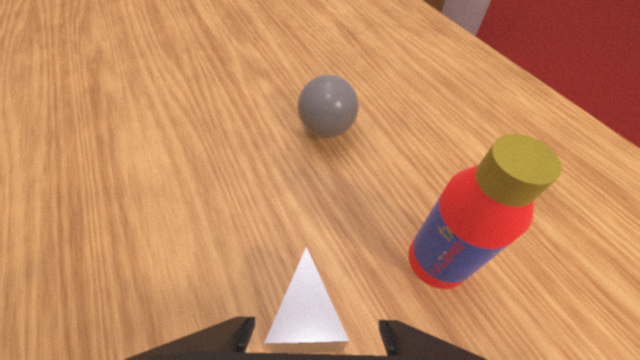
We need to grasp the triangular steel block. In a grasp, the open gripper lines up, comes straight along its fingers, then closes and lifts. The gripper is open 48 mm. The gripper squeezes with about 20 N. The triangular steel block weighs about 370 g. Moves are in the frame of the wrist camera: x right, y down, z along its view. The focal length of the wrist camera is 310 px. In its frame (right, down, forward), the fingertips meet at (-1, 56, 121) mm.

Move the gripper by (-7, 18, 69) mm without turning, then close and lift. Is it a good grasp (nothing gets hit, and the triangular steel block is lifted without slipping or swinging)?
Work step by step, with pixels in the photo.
Open fingertips: (267, 299) and (345, 301)
Their height above the table: 21 mm
Way in: clear.
The fingers overlap it by 30 mm from their tips.
Width at the pads: 37 mm
Once gripped, the pads press on it head-on.
Weight: about 370 g
Center of mass: (307, 315)
The pads can hold that.
Answer: Yes

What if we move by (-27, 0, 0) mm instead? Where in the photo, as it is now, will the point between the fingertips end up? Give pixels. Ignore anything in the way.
(247, 322)

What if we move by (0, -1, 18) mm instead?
(317, 301)

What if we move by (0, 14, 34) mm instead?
(318, 319)

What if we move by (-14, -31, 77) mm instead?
(297, 218)
